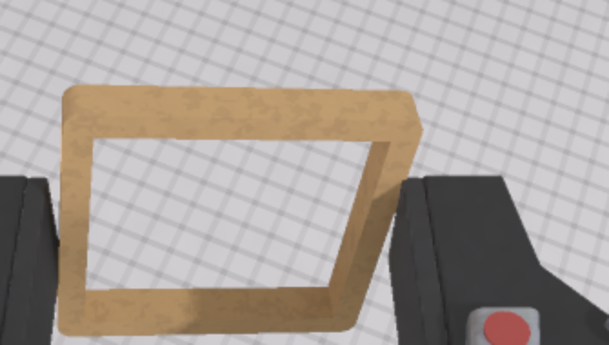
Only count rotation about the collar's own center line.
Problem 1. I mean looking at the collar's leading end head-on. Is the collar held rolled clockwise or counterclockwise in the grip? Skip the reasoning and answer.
Counterclockwise
